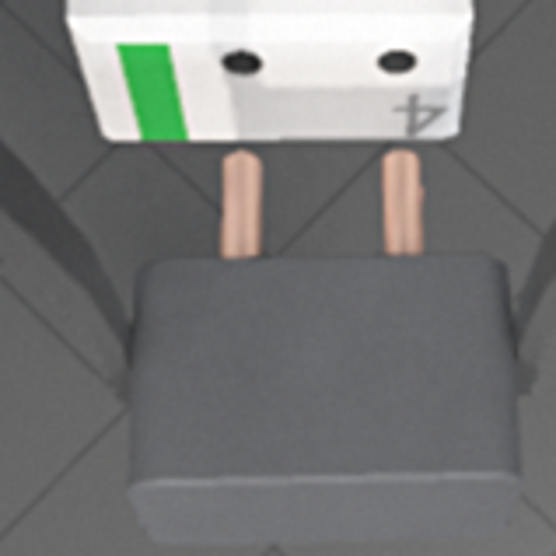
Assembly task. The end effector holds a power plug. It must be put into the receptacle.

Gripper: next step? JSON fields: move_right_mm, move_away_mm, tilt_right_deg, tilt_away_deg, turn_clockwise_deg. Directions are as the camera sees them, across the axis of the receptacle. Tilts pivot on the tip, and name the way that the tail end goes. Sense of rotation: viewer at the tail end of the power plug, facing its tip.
{"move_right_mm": 0.0, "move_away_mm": 0.0, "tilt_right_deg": 0, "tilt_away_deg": 0, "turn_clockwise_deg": 0}
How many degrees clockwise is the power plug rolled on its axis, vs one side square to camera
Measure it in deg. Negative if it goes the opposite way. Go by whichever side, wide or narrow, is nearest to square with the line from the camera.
-0.9
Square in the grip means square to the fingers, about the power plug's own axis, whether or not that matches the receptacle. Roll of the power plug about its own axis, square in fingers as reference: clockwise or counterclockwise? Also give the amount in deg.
0.0 degrees
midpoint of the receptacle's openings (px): [320, 62]
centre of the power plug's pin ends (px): [321, 159]
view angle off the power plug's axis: 57.7 degrees
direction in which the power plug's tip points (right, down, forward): [-0.04, -0.94, 0.33]
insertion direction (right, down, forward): [-0.04, -0.94, 0.33]
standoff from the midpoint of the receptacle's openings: 13.8 mm
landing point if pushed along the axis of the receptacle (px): [320, 62]
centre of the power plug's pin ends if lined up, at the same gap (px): [321, 159]
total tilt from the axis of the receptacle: 0.0 degrees
